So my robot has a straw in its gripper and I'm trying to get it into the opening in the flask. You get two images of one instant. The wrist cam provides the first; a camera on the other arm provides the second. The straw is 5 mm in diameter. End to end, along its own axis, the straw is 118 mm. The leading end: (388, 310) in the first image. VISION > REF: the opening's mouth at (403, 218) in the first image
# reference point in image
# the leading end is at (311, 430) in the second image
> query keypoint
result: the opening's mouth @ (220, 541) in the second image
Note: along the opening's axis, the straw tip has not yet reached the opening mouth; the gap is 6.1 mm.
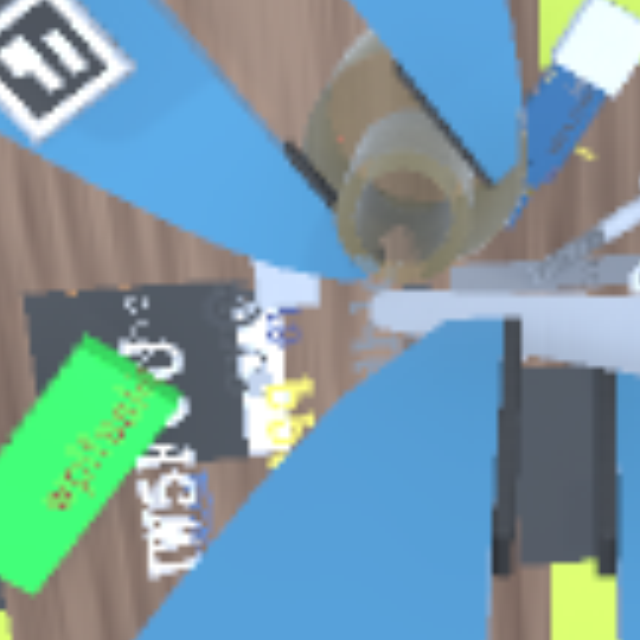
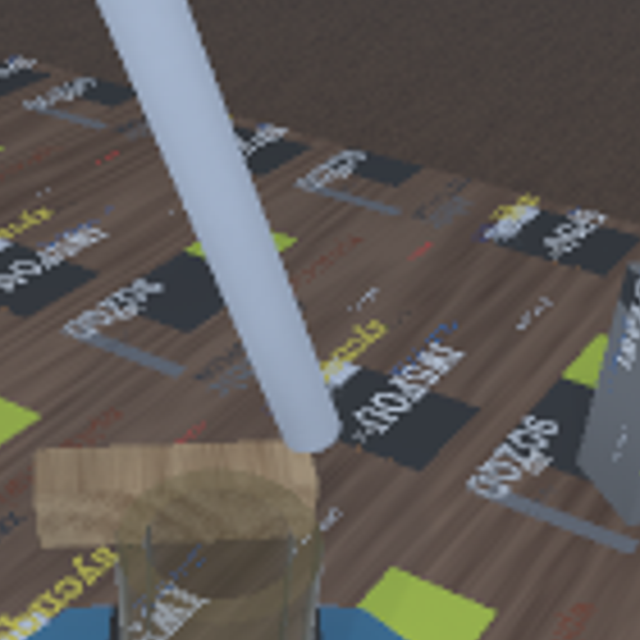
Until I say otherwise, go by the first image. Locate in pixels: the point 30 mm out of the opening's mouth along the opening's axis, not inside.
(389, 282)

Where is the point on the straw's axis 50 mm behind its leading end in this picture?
(465, 317)

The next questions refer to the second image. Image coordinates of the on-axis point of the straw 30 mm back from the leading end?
(200, 148)

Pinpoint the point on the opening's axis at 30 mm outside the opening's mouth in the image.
(231, 242)

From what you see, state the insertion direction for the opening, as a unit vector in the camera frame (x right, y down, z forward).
[-0.02, 0.68, 0.73]

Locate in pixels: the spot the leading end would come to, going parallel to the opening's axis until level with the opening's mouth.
(306, 480)

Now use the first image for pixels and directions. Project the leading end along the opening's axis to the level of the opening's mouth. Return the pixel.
(391, 296)

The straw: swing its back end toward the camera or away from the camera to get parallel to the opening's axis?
Away

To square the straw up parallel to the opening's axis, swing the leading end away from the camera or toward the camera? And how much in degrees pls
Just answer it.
Toward, 18.4°

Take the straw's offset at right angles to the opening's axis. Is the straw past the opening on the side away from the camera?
Yes

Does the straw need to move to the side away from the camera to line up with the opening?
No

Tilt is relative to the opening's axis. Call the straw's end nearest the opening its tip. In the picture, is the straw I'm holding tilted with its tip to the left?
Yes

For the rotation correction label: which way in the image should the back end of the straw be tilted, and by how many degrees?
Left, 8.6°
